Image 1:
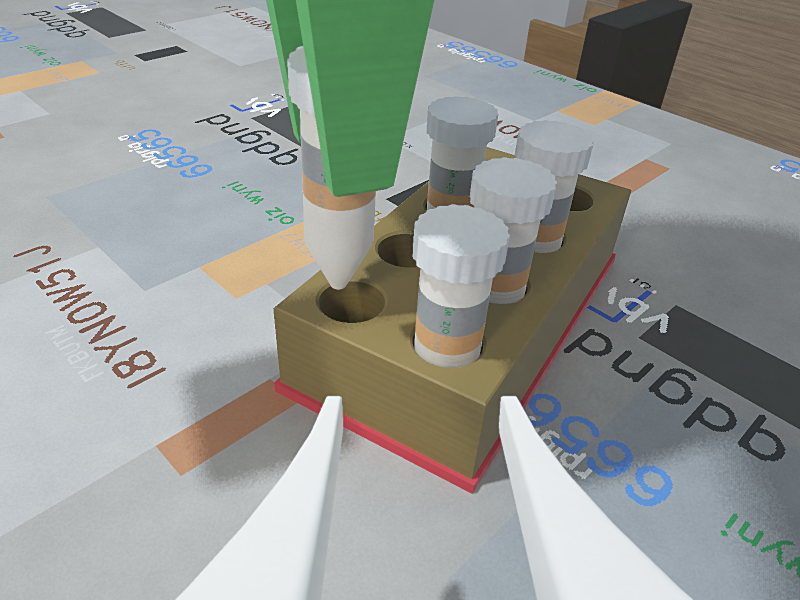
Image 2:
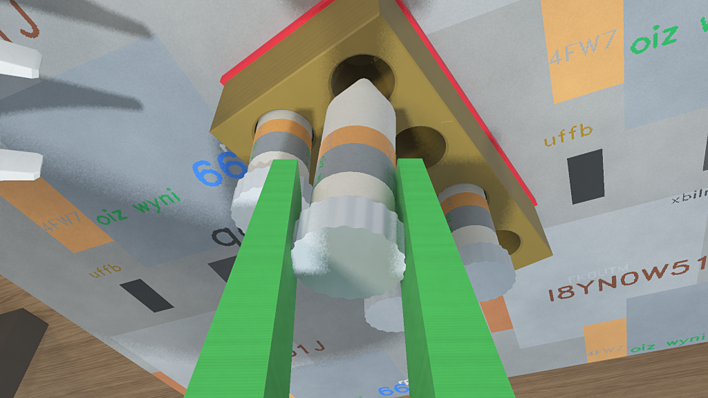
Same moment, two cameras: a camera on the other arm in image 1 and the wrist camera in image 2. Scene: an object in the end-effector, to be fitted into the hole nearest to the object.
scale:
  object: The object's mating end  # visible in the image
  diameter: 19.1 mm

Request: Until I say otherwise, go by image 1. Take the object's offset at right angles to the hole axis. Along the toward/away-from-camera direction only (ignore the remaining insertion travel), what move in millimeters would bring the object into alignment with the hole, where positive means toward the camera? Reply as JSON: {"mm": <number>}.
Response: {"mm": -1}
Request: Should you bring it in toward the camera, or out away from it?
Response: Out away from it
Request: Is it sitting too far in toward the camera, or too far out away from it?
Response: Too far in toward the camera
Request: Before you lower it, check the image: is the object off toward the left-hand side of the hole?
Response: Yes
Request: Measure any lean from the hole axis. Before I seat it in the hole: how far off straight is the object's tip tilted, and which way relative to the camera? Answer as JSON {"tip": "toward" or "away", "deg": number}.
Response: {"tip": "away", "deg": 4}
